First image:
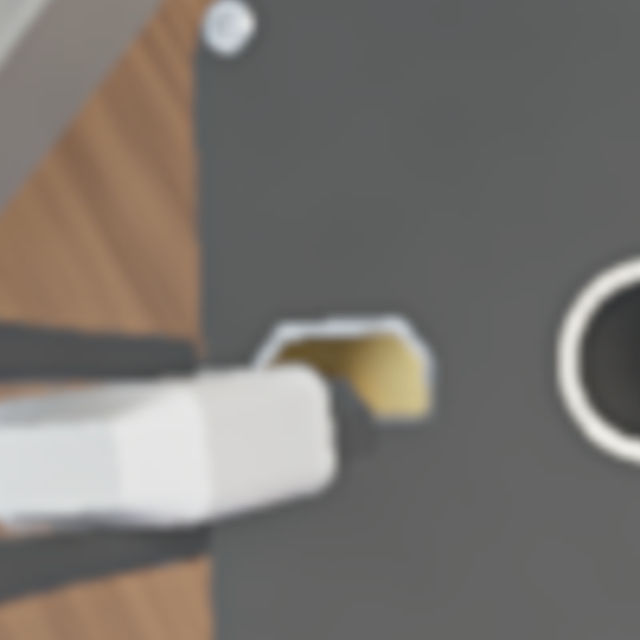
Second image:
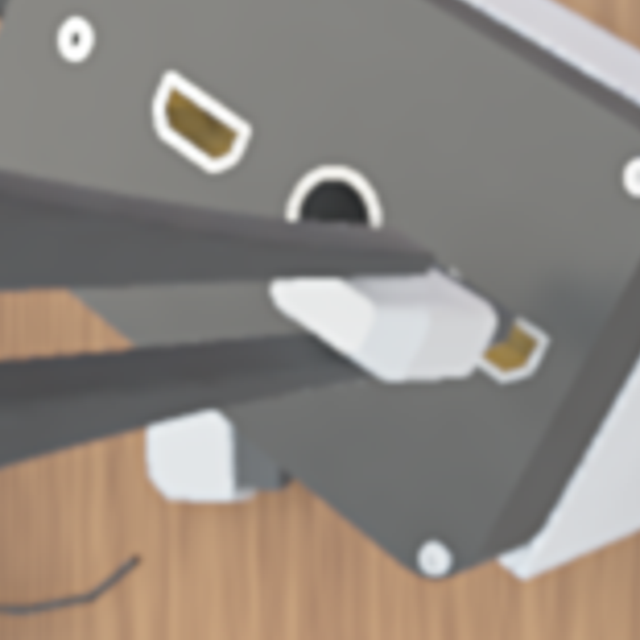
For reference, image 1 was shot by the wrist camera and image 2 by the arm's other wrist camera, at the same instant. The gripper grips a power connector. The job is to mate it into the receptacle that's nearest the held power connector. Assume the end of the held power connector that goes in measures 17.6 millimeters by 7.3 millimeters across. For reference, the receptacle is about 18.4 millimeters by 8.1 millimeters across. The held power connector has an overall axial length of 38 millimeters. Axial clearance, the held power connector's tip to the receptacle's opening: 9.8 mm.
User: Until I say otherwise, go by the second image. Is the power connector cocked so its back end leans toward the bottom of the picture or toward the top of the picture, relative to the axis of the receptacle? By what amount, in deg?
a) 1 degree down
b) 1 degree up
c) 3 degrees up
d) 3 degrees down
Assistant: c

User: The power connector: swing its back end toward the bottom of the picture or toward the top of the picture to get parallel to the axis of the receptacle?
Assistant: Down

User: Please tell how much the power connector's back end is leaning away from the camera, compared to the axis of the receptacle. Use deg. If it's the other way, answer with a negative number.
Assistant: -3

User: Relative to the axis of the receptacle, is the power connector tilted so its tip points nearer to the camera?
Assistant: No

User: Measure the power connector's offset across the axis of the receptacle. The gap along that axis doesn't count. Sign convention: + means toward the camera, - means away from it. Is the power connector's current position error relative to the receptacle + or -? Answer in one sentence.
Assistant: The error is +.

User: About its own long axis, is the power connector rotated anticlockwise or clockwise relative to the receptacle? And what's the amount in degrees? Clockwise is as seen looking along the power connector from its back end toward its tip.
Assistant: Anticlockwise, 2 degrees
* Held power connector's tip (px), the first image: (296, 420)
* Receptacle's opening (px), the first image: (341, 373)
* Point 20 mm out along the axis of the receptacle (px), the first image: (231, 375)
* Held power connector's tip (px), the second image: (462, 307)
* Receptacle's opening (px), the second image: (484, 330)
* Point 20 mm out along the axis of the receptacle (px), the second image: (415, 339)
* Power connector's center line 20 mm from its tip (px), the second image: (395, 306)
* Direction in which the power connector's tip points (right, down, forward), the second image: [0.46, 0.02, 0.89]
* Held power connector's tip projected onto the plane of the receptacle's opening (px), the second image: (494, 304)
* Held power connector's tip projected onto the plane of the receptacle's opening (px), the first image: (348, 417)

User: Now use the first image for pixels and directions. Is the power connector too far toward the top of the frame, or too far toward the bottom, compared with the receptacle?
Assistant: Too far toward the bottom
